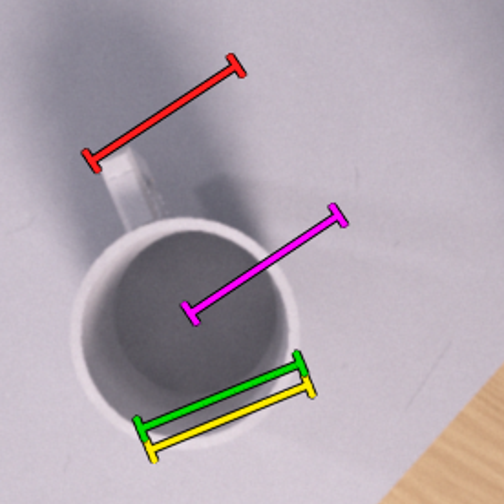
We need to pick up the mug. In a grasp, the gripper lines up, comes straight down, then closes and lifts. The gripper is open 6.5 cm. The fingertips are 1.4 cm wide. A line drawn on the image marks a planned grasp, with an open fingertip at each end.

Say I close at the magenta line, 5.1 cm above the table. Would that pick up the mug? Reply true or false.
true
